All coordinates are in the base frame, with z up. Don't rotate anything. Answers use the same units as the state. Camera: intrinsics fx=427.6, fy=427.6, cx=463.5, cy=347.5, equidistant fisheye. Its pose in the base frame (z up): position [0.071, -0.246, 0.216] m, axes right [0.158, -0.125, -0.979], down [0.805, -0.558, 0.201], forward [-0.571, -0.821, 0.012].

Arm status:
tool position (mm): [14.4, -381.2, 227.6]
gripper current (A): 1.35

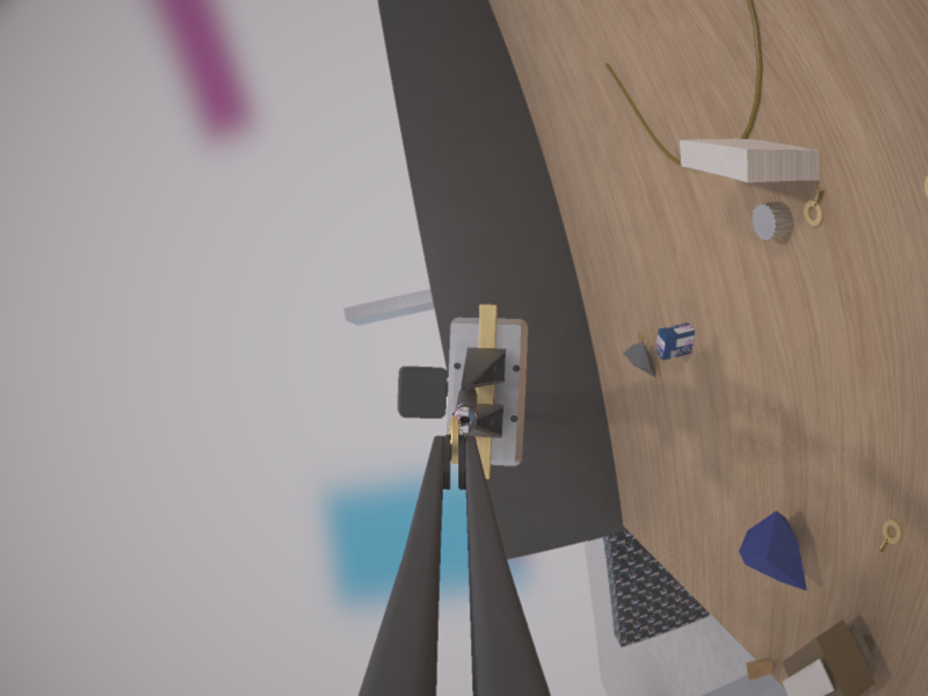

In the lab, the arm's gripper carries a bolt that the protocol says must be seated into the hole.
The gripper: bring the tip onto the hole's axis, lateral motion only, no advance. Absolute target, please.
[17.2, -383.7, 224.6]
